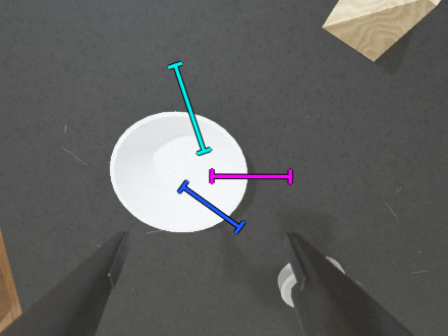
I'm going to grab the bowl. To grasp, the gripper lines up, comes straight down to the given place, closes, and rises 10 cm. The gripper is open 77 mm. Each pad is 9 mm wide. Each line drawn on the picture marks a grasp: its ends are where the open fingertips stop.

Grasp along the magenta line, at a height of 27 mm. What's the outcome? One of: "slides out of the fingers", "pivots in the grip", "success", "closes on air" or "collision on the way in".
pivots in the grip
